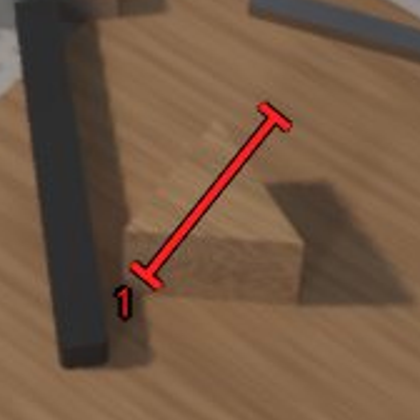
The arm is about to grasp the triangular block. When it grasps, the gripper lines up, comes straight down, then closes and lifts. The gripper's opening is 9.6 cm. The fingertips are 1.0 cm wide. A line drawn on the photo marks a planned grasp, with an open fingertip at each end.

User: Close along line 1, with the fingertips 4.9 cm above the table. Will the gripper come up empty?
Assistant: Yes.
